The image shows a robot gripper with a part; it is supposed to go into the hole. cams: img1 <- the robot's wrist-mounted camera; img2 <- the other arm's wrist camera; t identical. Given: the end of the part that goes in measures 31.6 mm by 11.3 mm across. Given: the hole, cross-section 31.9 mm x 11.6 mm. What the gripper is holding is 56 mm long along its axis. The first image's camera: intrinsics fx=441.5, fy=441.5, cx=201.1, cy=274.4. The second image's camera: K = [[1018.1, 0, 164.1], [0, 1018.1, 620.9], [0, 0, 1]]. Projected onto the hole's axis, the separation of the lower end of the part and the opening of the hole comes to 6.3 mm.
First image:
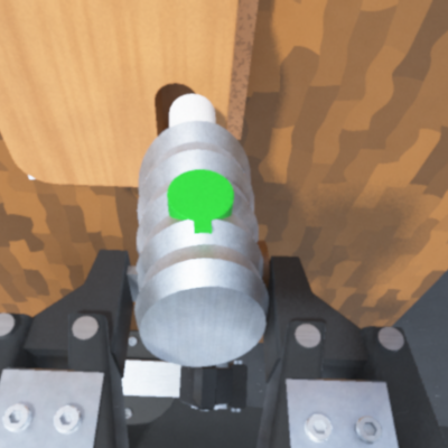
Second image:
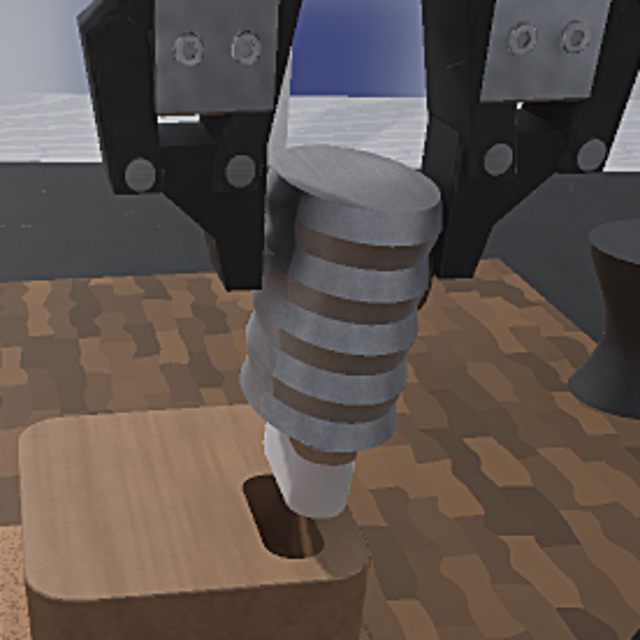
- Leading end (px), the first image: (191, 141)
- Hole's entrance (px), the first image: (177, 133)
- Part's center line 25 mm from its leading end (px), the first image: (195, 215)
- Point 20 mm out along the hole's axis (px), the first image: (173, 186)
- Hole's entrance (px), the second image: (281, 514)
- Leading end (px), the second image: (302, 477)
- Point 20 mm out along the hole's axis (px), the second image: (288, 421)
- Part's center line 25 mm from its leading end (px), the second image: (323, 356)
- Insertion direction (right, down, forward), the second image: [0.01, 0.79, 0.61]
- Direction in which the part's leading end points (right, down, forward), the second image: [-0.07, 0.79, 0.61]
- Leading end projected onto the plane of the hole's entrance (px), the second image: (299, 505)
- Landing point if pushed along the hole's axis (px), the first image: (192, 126)

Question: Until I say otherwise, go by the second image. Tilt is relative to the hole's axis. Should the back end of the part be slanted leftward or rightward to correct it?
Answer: It should be slanted leftward.

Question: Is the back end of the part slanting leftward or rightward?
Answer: It slants rightward.

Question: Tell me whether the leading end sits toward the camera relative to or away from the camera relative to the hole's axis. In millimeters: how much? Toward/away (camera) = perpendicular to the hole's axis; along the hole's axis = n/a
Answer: Away, 3.7 mm

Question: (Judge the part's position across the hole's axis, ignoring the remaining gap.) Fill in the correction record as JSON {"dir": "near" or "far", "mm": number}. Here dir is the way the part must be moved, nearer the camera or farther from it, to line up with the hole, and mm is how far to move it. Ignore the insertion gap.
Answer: {"dir": "near", "mm": 3.7}

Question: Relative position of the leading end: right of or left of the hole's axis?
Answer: Right

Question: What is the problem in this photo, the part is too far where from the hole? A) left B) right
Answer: B

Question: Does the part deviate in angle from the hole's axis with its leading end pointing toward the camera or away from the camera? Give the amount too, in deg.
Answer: Toward, 1°
